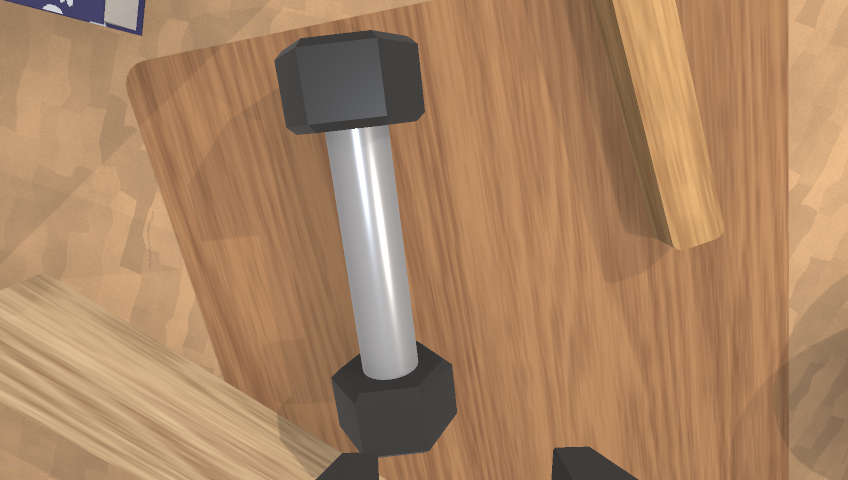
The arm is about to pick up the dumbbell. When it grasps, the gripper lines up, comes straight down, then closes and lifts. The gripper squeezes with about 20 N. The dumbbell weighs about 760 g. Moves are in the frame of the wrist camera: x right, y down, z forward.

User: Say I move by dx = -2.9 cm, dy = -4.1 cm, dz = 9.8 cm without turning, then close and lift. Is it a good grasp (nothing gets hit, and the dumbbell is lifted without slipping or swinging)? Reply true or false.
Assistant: true

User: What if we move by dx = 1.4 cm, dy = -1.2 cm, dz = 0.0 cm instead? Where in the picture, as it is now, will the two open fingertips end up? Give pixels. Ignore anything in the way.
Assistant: [441, 418] and [614, 413]

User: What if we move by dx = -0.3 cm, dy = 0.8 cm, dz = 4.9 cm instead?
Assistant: [384, 424] and [502, 421]
